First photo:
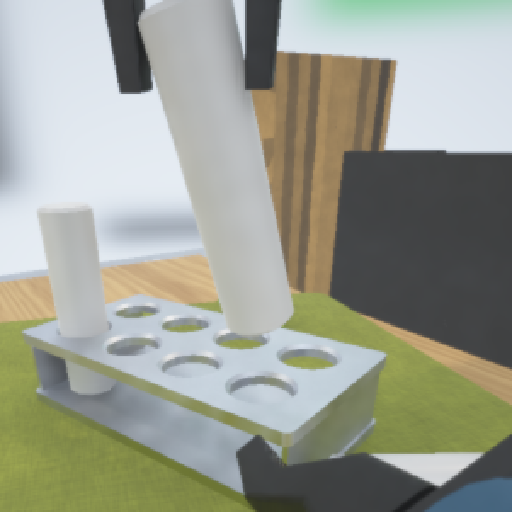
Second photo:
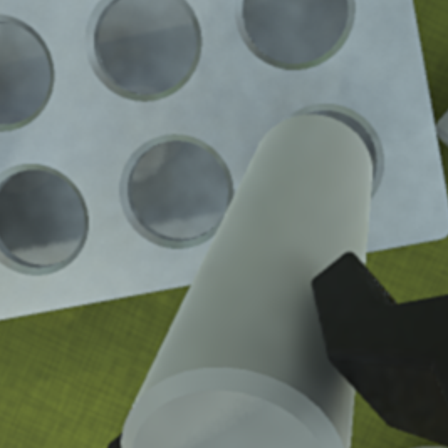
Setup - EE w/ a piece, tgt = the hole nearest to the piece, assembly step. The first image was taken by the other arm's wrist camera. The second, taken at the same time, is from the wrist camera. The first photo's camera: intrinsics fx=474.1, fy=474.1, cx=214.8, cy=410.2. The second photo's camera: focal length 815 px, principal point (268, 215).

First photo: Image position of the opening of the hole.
(261, 386)
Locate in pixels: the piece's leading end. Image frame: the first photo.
(260, 320)
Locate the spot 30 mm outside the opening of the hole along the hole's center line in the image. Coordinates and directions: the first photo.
(263, 325)
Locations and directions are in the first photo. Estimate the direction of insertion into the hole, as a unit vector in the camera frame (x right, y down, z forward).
[0.02, 0.87, 0.50]
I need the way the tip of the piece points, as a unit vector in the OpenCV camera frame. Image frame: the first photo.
[0.27, 0.77, 0.58]
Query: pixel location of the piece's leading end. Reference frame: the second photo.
(313, 169)
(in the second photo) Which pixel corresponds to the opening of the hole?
(324, 163)
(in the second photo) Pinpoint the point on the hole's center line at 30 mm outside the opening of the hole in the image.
(323, 172)
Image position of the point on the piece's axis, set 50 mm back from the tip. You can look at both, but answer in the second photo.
(288, 257)
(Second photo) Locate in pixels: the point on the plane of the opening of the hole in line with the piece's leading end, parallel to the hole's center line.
(315, 160)
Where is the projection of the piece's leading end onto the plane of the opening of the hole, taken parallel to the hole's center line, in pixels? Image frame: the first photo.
(258, 383)
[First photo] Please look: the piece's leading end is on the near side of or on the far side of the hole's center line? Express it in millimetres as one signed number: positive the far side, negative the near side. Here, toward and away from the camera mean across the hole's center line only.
2.5
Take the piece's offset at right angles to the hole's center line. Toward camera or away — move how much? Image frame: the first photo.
2.5 mm toward the camera.
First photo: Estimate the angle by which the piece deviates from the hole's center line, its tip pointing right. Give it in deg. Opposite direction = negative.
13.8
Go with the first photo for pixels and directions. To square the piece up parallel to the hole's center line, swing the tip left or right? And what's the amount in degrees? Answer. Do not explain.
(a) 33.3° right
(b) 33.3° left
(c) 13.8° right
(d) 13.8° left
d
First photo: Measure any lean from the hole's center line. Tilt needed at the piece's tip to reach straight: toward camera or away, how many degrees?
Toward, 8.2°
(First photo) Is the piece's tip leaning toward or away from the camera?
It's leaning away from the camera.
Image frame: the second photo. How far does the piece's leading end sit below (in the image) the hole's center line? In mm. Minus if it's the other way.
-0.9
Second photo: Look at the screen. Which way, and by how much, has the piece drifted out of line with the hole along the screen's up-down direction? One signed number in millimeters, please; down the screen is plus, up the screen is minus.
-0.9 mm
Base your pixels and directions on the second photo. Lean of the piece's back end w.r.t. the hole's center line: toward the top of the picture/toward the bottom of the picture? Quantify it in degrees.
down, 15.5°
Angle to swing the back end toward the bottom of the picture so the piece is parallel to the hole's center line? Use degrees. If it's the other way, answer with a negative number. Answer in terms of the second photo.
-15.5
